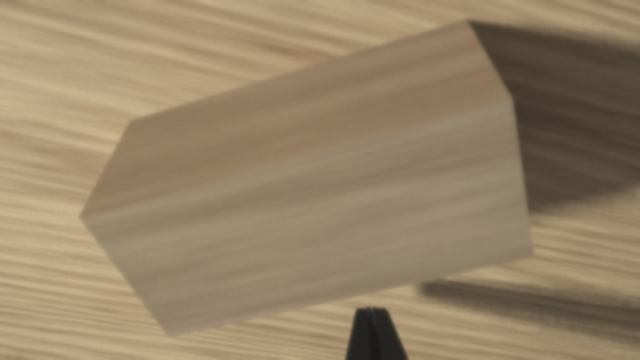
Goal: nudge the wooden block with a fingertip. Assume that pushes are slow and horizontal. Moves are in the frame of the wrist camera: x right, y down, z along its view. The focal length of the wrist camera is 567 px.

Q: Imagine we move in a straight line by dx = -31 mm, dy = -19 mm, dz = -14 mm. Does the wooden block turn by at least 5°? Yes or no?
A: Yes
